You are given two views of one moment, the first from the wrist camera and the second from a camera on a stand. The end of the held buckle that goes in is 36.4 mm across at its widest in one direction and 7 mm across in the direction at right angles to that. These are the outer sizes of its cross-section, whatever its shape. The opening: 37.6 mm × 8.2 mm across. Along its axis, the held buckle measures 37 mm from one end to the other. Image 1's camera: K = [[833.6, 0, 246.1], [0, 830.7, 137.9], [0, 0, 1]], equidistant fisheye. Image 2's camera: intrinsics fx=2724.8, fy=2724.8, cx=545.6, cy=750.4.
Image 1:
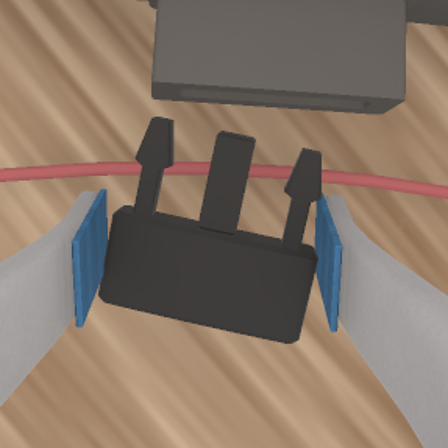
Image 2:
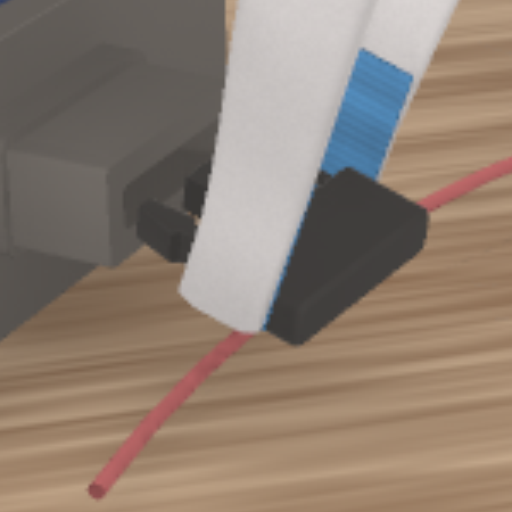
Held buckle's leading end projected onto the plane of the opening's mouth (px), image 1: (239, 94)
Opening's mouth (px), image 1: (274, 99)
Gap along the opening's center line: 7.9 mm
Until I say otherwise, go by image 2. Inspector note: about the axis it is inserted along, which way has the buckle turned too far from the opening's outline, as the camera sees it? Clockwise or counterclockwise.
counterclockwise
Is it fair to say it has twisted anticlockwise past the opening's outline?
Yes
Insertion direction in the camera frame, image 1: [0.05, -0.99, 0.13]
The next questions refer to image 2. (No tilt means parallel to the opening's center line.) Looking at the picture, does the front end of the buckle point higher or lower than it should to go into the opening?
higher
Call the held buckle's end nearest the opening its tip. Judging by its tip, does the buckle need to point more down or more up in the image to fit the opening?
down
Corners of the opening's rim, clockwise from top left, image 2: (122, 188), (223, 114), (224, 156), (124, 231)
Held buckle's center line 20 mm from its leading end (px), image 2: (285, 234)
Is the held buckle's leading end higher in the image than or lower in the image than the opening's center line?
Lower
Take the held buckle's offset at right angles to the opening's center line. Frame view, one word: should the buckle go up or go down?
up
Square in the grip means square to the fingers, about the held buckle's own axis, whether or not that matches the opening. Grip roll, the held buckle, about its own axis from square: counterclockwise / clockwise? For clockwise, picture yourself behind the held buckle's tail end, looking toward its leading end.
Counterclockwise
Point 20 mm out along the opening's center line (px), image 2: (274, 192)
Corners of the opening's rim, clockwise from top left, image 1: (179, 88), (373, 102), (363, 109), (178, 96)
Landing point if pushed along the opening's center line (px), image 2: (155, 174)
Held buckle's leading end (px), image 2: (194, 183)
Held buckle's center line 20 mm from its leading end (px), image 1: (215, 235)
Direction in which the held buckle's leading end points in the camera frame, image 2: [-0.83, -0.50, 0.25]
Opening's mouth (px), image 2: (175, 171)
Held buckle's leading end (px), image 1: (237, 135)
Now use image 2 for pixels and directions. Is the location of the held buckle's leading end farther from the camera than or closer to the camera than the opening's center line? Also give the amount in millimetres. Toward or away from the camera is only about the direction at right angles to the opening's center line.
7.4 mm closer
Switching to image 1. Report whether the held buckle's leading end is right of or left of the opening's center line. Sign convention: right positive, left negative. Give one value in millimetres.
-6.9
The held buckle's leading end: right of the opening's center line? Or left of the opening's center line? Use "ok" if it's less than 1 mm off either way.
Left
